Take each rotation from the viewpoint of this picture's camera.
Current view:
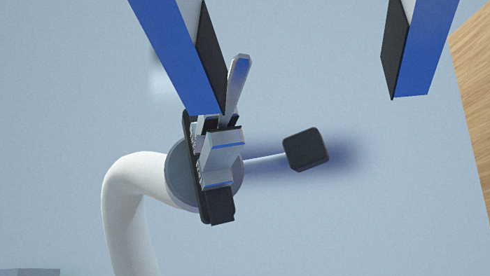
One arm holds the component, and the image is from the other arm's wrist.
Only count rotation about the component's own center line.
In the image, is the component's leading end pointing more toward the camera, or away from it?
Toward

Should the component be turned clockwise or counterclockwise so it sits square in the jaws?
Counterclockwise

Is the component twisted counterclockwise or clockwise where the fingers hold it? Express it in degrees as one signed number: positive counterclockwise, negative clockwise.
-15
